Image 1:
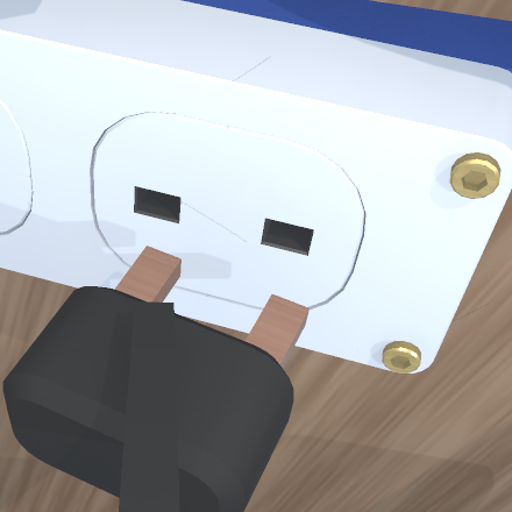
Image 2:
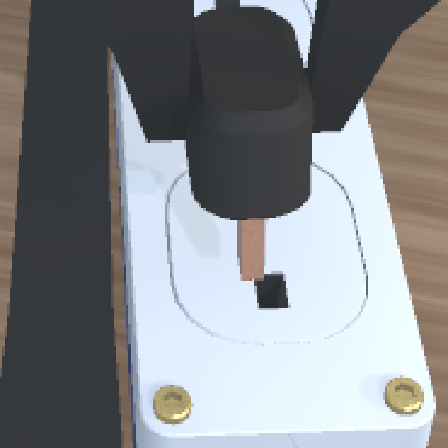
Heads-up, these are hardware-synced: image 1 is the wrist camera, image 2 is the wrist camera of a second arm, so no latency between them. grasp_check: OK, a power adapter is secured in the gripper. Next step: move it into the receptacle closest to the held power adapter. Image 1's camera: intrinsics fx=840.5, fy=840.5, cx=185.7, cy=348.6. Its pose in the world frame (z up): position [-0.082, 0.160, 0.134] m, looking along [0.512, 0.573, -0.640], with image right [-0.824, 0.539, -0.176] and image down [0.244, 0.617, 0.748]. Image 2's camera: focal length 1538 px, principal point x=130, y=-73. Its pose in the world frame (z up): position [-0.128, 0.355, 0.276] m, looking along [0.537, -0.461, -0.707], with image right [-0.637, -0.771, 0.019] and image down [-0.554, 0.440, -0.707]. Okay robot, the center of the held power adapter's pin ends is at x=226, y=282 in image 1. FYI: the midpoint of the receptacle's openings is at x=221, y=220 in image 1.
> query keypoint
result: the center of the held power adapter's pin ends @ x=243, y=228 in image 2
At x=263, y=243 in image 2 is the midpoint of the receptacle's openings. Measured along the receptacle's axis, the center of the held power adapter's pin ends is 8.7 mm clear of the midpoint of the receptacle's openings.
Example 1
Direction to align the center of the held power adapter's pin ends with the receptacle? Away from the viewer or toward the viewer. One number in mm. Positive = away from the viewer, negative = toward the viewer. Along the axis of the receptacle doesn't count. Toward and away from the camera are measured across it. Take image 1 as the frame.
-4.0

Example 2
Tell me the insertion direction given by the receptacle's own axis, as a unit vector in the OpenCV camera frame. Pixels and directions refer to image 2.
[-0.01, 0.78, 0.62]

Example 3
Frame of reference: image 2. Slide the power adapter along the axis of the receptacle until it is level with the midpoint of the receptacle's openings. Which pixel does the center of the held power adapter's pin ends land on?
x=240, y=259

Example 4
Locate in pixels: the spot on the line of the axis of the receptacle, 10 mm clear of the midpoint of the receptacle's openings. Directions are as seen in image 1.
x=204, y=261

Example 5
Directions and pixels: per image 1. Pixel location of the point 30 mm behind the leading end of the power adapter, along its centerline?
x=138, y=422

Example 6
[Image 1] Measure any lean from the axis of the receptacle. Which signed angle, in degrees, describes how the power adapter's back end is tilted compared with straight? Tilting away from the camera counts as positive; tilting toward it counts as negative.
+3.8°

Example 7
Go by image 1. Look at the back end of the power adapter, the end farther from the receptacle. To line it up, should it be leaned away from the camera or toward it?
Toward it

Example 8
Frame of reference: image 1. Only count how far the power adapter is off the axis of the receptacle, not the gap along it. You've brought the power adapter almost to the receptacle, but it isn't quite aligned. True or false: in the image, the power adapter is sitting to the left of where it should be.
False

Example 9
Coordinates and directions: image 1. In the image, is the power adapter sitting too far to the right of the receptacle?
Yes

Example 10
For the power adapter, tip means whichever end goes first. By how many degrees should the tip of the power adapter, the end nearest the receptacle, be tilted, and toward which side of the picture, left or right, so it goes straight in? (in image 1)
8.5° to the left

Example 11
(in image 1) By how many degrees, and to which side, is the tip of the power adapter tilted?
8.5° to the right

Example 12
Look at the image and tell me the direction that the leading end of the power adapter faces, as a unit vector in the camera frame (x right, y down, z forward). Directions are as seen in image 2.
[0.03, 0.87, 0.49]

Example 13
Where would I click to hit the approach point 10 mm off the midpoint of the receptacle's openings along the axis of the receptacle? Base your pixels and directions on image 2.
x=267, y=207

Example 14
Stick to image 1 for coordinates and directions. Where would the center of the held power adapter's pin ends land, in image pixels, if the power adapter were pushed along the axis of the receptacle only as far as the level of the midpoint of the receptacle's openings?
x=239, y=247

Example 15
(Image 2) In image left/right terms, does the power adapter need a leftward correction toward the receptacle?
No

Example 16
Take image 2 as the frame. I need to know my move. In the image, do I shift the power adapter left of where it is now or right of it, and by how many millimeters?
Right of it, 4.0 mm
